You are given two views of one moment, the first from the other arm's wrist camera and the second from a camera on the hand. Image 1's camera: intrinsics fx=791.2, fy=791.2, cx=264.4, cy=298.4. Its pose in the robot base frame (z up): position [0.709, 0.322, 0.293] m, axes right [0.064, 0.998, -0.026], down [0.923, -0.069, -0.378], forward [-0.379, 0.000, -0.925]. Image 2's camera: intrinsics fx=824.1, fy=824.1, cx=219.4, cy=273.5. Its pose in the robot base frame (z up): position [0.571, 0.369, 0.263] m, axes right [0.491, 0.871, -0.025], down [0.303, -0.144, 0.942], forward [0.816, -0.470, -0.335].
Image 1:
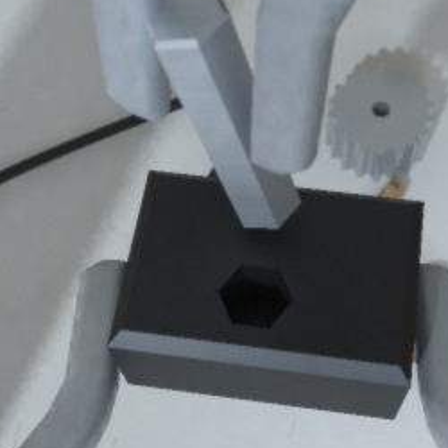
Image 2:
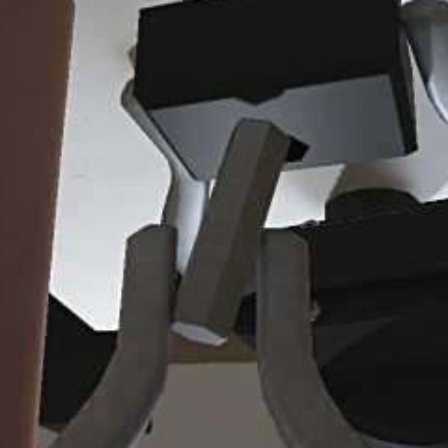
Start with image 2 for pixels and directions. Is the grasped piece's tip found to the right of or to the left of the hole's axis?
left

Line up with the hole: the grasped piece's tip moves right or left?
right

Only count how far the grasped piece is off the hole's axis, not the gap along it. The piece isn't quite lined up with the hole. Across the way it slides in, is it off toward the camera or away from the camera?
toward

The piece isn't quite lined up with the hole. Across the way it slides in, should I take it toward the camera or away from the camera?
away

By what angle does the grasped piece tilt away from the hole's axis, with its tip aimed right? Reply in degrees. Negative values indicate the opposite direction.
15

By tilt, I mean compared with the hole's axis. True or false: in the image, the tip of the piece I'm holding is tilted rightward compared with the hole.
True

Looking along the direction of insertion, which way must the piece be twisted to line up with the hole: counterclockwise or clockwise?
counterclockwise

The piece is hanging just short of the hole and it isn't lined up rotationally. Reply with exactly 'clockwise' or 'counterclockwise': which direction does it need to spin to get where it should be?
counterclockwise
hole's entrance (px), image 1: (255, 295)
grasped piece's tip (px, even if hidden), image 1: (268, 204)
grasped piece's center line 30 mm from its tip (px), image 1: (185, 17)
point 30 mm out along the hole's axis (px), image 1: (246, 157)
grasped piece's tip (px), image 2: (261, 132)
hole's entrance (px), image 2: (280, 150)
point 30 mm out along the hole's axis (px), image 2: (280, 339)
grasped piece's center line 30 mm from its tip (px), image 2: (197, 331)
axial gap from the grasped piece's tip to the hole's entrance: 3.3 mm
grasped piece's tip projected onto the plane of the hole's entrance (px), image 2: (262, 112)
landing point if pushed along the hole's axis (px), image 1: (268, 218)
